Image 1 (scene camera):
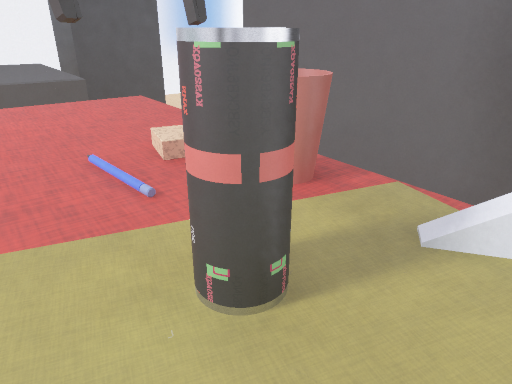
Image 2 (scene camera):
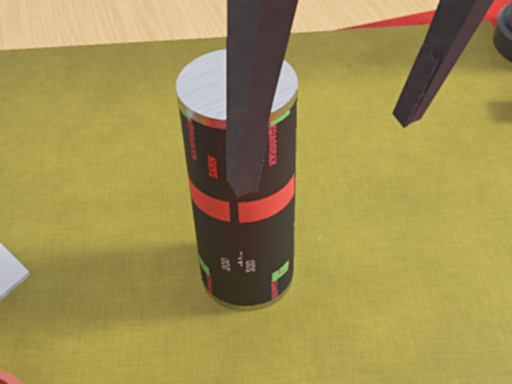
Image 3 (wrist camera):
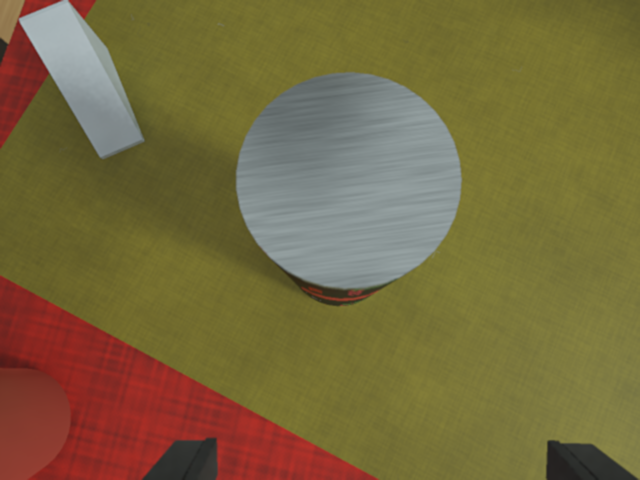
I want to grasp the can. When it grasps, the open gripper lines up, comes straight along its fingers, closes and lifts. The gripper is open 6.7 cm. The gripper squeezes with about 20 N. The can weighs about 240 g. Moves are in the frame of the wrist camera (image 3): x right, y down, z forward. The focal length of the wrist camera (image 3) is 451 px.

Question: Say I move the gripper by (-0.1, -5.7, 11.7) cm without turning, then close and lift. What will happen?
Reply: It's held firmly, and lifts cleanly.
